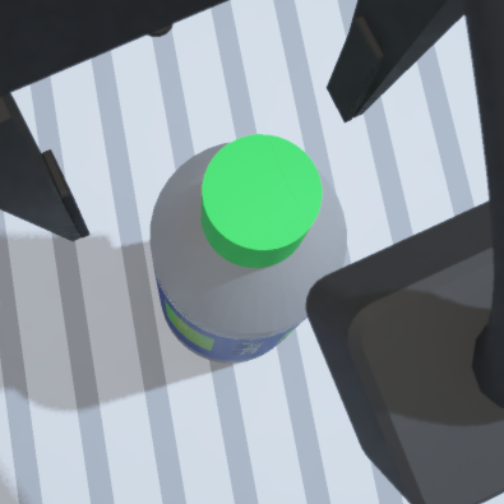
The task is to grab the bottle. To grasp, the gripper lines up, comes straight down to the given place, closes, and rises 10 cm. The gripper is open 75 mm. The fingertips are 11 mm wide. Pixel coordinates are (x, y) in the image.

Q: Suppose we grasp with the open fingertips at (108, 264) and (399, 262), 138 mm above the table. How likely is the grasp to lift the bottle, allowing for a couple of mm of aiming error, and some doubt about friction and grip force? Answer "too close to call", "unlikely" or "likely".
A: too close to call
